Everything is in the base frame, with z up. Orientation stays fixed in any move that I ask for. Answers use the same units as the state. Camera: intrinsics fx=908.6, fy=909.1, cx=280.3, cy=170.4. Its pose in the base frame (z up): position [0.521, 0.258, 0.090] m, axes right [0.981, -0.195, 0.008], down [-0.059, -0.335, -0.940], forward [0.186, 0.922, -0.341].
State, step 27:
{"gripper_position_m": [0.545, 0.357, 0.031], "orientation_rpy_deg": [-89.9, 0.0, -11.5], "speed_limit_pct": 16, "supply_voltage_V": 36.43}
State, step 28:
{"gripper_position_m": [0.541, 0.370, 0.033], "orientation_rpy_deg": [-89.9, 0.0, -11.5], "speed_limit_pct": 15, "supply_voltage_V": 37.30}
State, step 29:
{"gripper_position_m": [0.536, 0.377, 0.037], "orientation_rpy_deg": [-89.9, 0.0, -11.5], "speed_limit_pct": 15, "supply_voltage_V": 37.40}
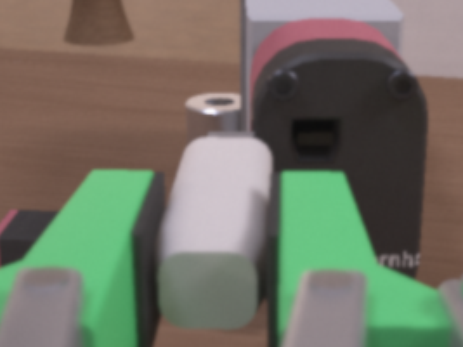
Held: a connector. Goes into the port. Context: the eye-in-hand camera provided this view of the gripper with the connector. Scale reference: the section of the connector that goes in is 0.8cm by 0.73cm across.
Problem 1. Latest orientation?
[-89.9, 0.0, -11.5]
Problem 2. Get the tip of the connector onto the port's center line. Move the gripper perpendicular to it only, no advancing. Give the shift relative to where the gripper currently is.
[0.015, -0.002, 0.002]
